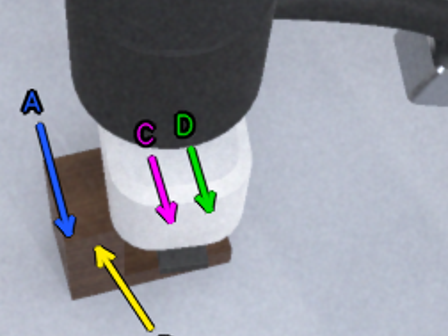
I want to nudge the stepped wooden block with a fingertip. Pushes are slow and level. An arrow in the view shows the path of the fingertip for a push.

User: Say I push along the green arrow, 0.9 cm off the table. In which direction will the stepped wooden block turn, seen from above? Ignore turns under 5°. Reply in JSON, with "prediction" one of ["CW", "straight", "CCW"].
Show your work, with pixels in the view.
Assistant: The push goes from (191, 149) to (209, 209).
In the view, it goes mostly down.
The center of mass is at (111, 228). Projected to the push's height, it's at (112, 242).
The push's line passes right of the center of mass.
Pushing down, right of the center of mass, turns it clockwise.
Answer: {"prediction": "CW"}
